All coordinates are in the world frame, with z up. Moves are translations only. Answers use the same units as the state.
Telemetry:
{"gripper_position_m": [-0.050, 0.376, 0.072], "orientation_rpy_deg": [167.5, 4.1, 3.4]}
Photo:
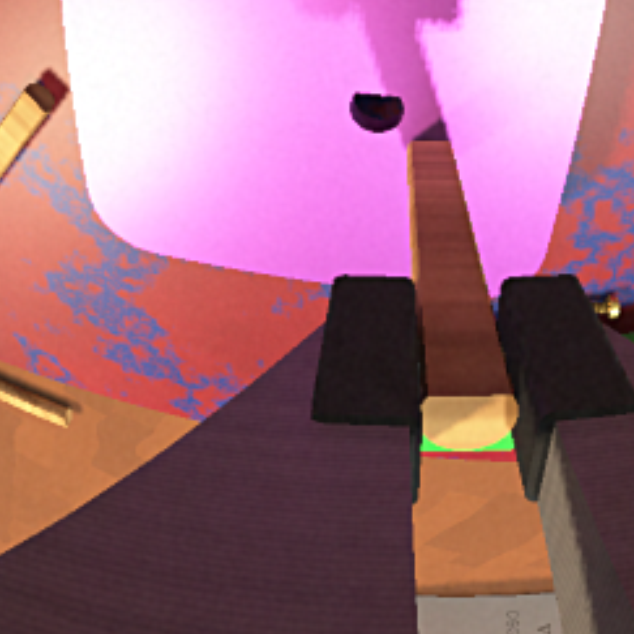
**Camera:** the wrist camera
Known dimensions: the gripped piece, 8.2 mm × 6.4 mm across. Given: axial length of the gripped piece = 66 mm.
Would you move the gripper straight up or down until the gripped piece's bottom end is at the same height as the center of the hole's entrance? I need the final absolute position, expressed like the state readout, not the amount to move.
[-0.050, 0.376, 0.071]
